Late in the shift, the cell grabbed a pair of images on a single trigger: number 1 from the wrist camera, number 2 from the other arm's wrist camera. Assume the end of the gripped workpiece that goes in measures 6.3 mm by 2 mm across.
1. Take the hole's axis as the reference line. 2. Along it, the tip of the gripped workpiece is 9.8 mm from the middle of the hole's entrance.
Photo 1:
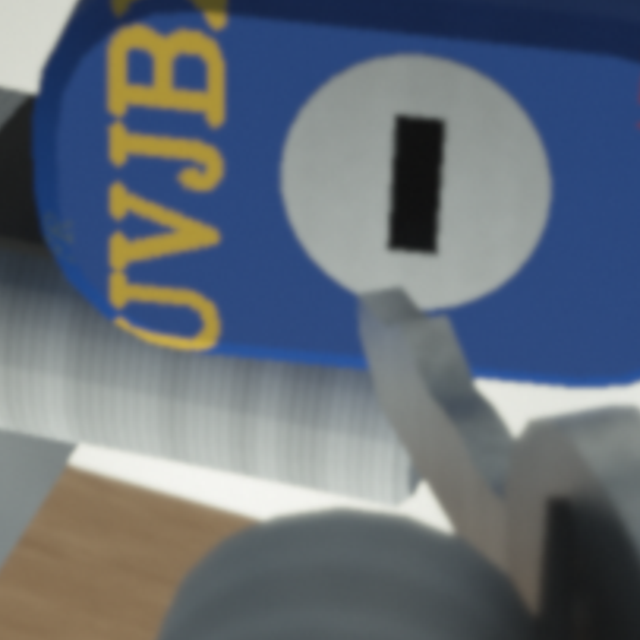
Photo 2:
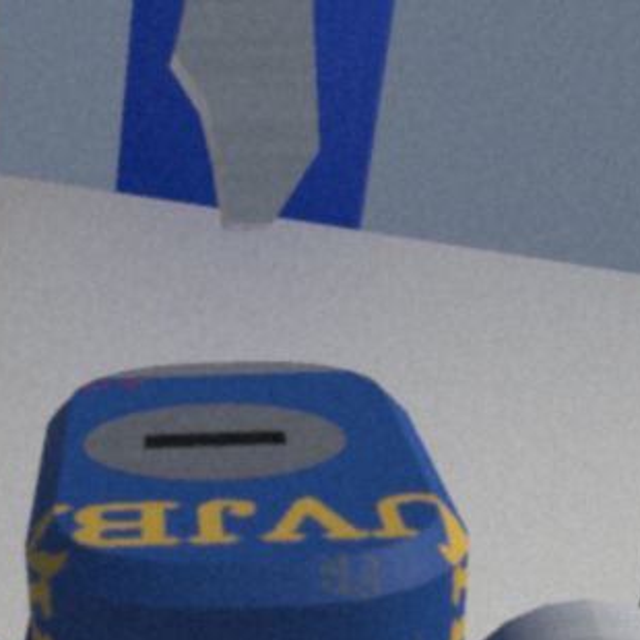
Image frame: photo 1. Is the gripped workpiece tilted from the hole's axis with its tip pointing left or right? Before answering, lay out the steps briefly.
Tip at (380, 309)
20 mm back along its center line: (522, 537)
If it were straight, that would be at (338, 547)
The difference has a component of 180.8 px right
At about 27.07 px/mm, that's 180.8 / 27.07 = 6.7 mm
Its rear end leans asin(6.7 / 20) = 20° that way, so its tip points left
Final answer: left

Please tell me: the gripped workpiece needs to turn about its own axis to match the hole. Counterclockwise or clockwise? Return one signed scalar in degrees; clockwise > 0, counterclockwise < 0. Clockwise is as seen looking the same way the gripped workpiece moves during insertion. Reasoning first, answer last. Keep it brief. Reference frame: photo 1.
Across its tip, its midline runs from (358, 313) to (402, 305)
Matched to the hole, that would run from (358, 310) to (402, 308)
So it's rolled about 7° counterclockwise
Final answer: +7

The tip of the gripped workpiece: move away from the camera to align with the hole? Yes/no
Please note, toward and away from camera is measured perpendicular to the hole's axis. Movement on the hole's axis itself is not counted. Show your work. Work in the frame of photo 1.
Photo 1: tip at (380, 309), hole at (416, 185)
Photo 2: tip at (247, 227), hole at (214, 440)
Let g be the gap along the axis, d the offset away from photo 1's camera, and s the offset to the right in photo 1
s ≈ -0.6 mm
In photo 1 it looks 5.4 mm out along the axis: 0.4 g + 0.92 d + 0.01 s = 5.4
In photo 2 it looks 9.2 mm out along the axis: 0.96 g - 0.02 d + 0.28 s = 9.2
Solving: g = 9.8 mm, d = 1.6 mm
Final answer: no
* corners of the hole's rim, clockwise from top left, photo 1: (394, 112), (446, 118), (437, 255), (386, 250)
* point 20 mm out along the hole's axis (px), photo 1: (382, 386)
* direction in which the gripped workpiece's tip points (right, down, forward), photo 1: [-0.35, -0.55, 0.76]
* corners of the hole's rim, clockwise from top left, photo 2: (143, 435), (284, 430), (287, 445), (142, 450)
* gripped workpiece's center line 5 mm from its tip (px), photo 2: (241, 109)
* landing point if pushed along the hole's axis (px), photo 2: (250, 444)
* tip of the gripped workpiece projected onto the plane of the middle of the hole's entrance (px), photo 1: (397, 216)
